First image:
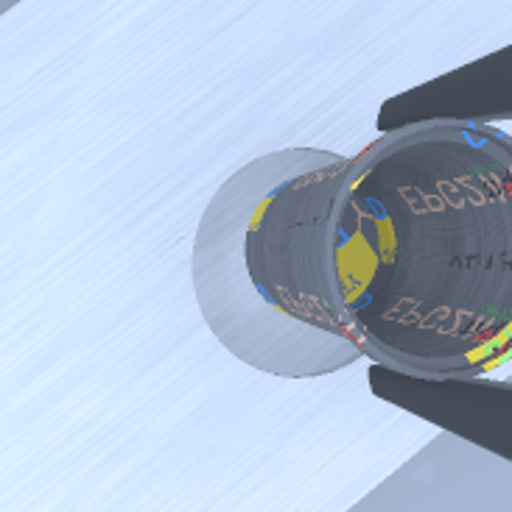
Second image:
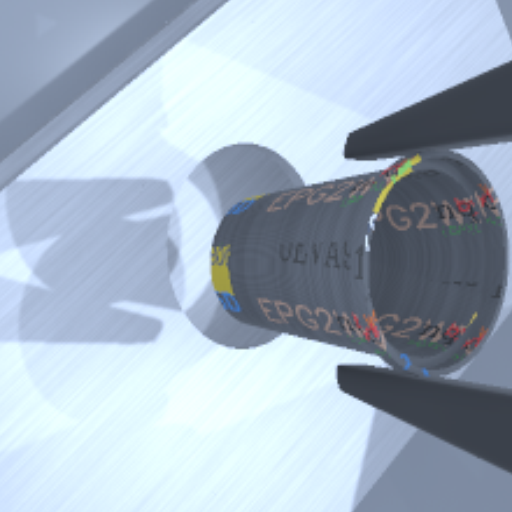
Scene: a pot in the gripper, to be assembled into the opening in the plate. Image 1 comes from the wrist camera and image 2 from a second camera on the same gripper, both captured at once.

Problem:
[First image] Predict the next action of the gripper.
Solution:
It's lined up and straight, so slide it straight in.
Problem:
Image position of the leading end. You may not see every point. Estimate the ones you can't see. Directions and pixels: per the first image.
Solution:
(314, 247)
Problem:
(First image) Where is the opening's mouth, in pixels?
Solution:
(302, 263)
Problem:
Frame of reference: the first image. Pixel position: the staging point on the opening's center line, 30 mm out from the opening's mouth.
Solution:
(412, 268)
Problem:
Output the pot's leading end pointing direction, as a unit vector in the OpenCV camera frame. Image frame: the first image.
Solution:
[-0.15, -0.05, 0.99]
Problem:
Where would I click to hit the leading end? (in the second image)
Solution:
(259, 261)
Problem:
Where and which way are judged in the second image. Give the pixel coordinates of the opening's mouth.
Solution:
(247, 246)
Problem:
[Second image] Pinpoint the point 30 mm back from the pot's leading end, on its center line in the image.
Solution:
(415, 263)
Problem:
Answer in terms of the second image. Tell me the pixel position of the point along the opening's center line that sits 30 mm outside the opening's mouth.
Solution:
(397, 246)
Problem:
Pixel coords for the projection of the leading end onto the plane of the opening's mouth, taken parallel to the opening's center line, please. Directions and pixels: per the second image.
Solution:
(245, 261)
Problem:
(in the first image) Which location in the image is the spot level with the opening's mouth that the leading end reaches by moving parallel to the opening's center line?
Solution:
(304, 247)
